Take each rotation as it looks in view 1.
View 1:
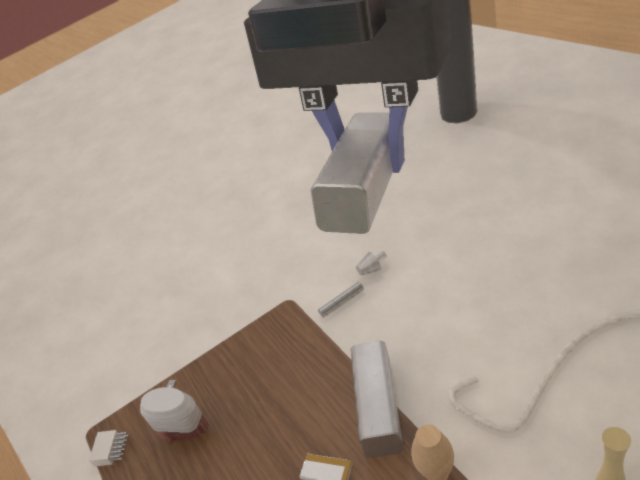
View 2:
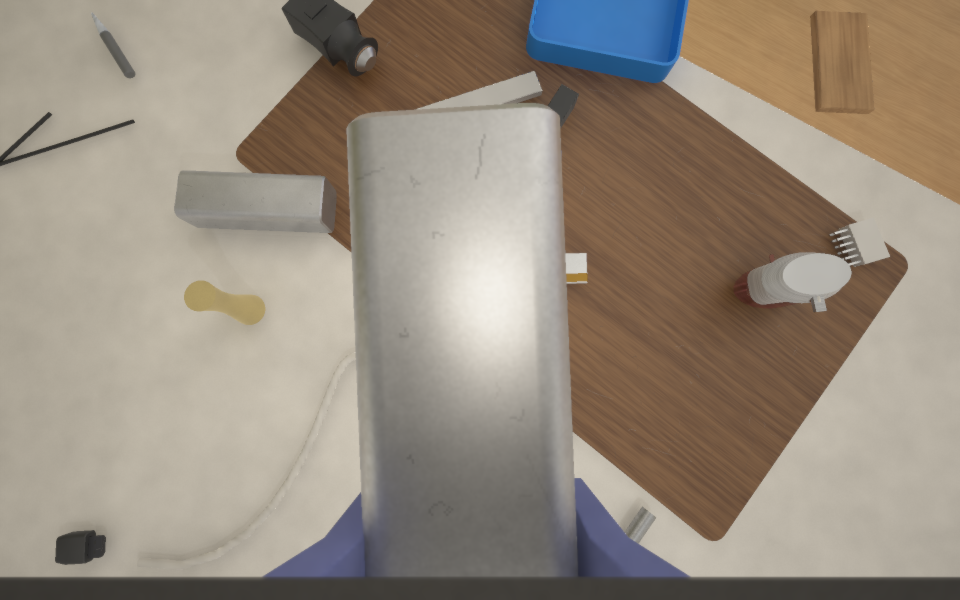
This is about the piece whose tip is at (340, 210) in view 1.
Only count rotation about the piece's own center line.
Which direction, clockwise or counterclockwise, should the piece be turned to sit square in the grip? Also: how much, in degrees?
Counterclockwise, 3.2°
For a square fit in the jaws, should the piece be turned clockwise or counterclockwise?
Counterclockwise
